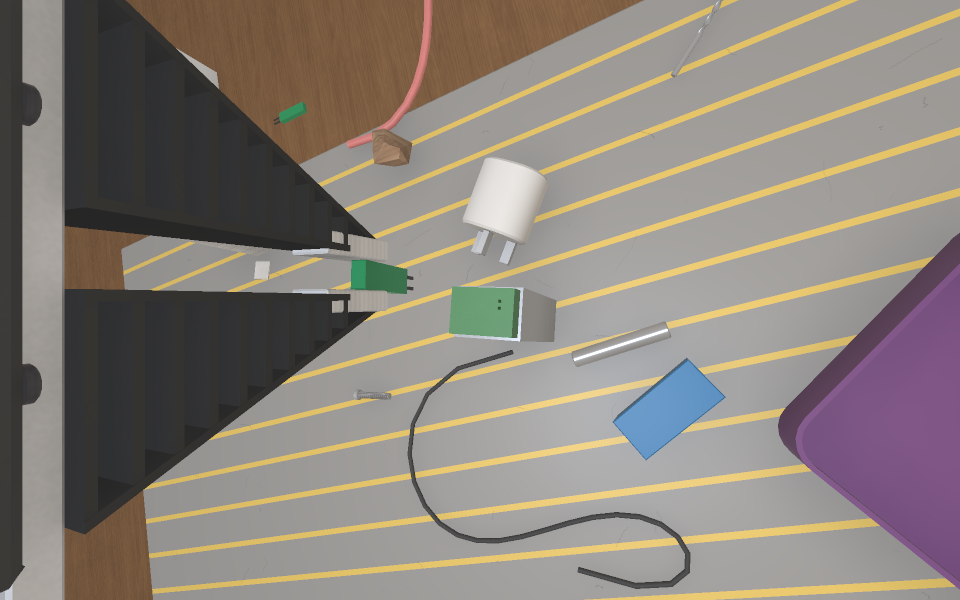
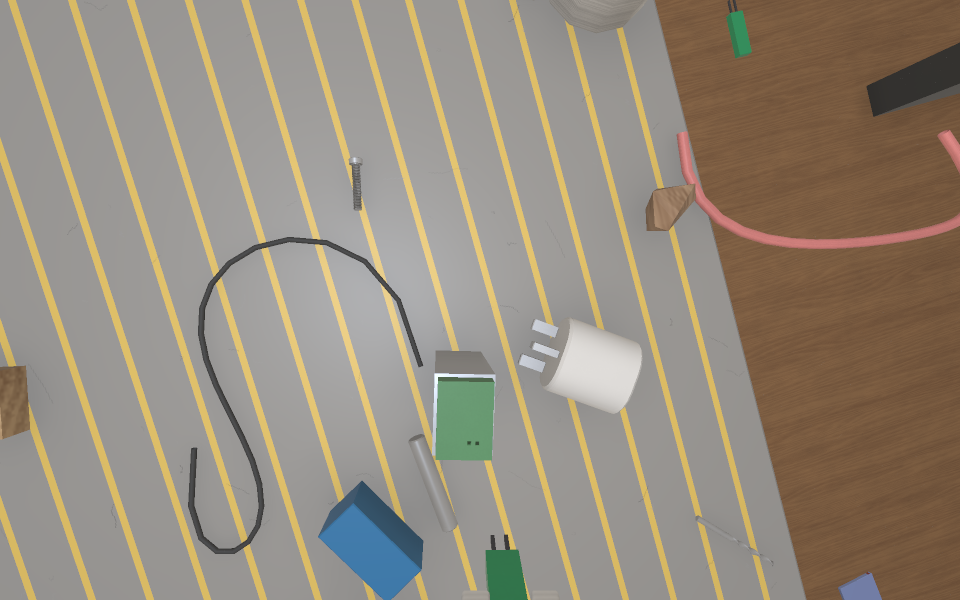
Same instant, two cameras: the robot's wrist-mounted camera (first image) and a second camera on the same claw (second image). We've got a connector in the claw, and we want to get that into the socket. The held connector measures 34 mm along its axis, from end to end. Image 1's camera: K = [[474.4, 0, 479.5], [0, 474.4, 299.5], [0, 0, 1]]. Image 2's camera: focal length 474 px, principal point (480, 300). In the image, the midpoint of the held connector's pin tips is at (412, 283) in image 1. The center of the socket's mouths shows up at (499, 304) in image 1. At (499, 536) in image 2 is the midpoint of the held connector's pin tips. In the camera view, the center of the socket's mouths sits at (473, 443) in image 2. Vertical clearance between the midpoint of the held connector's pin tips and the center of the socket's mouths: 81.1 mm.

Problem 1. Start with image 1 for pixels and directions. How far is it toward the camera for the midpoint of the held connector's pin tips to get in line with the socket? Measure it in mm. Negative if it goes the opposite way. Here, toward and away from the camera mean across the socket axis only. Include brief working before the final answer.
Image 1: tip at (412, 283), socket at (499, 304)
Image 2: tip at (499, 536), socket at (473, 443)
Let g be the gap along the axis, d the offset away from image 1's camera, and s the offset downward in image 1
s ≈ -0.2 mm
In image 1 it looks 30.5 mm out along the axis: 0.34 g + 0.94 d = 30.5
In image 2 it looks 24.1 mm out along the axis: 0.33 g - 0.86 d - 0.39 s = 24.1
Solving: g = 81.0 mm, d = 3.1 mm
So: +3.1

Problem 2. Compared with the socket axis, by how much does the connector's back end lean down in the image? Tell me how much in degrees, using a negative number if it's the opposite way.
+2

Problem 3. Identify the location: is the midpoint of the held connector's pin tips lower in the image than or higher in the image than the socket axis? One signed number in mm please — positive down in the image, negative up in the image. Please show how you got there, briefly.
Tip at (412, 283), socket at (499, 304)
Gap along the axis ≈ 81.1 mm
Pushed straight in, it lands at (494, 303)
Its miss has a component of 0.4 px up in the image
Scale that way ≈ 2.02 px/mm
Offset = 0.4 / 2.02 = 0.2 mm
So: -0.2

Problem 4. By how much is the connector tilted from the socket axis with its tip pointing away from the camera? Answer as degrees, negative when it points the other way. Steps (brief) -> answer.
Tip at (412, 283)
30 mm back along its center line: (366, 275)
If it were straight, that would be at (358, 270)
The difference has a component of 8.8 px toward the camera
At about 2.95 px/mm, that's 8.8 / 2.95 = 3.0 mm
Its back end leans asin(3.0 / 30) = 6° that way, so its tip points away from the camera
So: +6

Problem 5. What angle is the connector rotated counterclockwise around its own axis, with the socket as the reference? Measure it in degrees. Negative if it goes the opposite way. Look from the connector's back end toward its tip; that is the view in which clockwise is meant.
+2
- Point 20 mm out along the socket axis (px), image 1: (484, 301)
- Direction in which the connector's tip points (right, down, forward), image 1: [0.29, 0.04, 0.96]
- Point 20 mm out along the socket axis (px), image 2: (477, 460)
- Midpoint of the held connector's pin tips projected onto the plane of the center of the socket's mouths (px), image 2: (475, 437)
